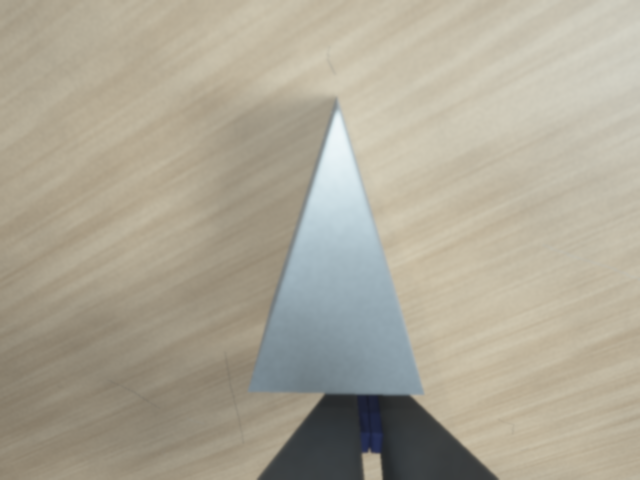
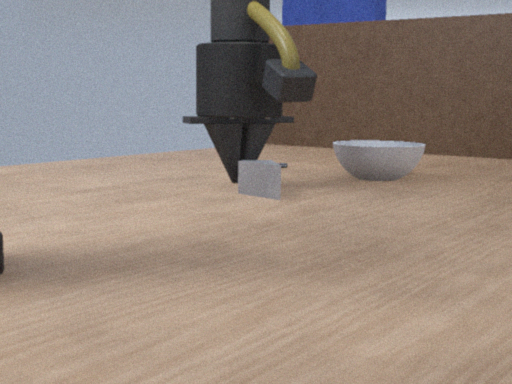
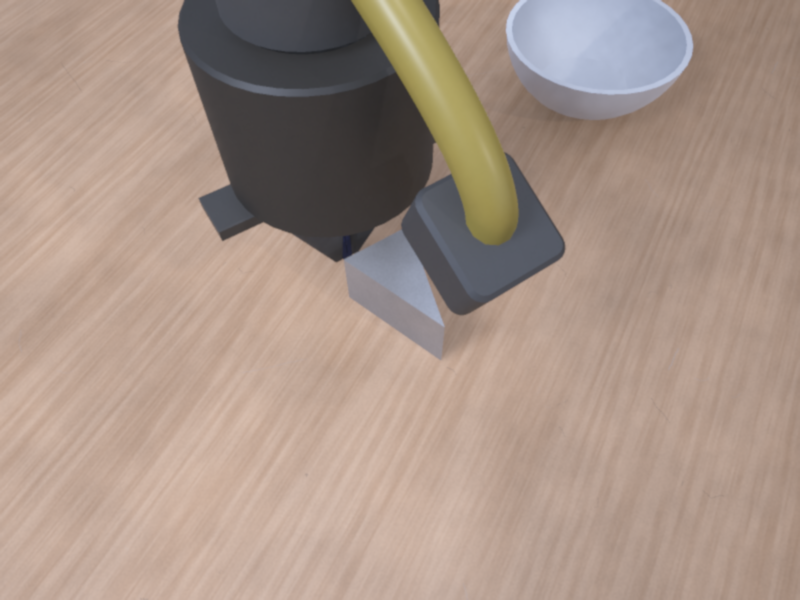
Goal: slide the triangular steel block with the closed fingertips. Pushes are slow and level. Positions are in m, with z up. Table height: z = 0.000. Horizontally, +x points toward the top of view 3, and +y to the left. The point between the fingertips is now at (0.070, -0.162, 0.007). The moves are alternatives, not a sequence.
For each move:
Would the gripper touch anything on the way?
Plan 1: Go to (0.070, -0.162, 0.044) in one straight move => No
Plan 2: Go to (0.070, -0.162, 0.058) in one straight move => No
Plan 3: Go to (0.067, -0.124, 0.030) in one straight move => No
